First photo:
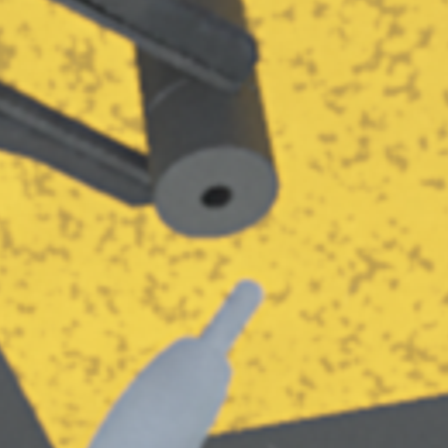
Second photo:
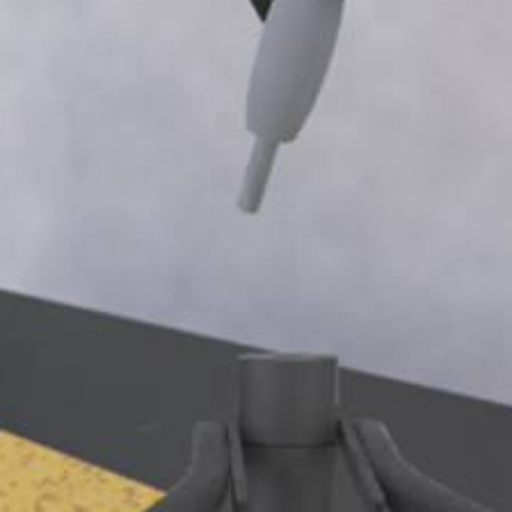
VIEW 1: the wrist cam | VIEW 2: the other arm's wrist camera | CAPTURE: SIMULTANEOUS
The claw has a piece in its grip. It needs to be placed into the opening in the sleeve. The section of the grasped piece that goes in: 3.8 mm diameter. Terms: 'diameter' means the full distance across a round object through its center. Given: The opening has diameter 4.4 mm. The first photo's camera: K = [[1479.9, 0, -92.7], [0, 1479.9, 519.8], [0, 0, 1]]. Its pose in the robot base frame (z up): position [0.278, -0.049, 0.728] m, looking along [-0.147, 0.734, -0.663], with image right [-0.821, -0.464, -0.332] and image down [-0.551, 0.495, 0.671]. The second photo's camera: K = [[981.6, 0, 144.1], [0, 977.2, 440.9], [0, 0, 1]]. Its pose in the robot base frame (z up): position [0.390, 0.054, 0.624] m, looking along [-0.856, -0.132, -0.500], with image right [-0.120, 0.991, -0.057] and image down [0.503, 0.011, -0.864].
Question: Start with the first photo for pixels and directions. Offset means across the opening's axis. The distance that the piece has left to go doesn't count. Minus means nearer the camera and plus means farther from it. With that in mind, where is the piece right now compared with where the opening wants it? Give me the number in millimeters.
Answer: -7 mm
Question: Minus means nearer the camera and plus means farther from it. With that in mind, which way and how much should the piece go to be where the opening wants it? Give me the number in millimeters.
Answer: +7 mm
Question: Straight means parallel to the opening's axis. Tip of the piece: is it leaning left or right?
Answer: Right.
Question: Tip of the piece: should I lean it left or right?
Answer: Left.
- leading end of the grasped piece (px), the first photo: (250, 290)
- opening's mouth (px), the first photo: (216, 197)
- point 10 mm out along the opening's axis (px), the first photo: (225, 251)
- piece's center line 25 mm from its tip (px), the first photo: (152, 431)
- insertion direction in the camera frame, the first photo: [0.00, -0.83, 0.56]
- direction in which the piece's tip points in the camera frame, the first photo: [0.55, -0.71, 0.44]
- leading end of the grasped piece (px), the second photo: (247, 208)
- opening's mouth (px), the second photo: (287, 355)
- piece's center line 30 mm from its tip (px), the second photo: (304, 19)
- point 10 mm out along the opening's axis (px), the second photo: (288, 295)
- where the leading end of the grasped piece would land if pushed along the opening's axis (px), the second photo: (246, 356)
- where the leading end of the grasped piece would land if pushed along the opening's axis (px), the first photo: (226, 153)
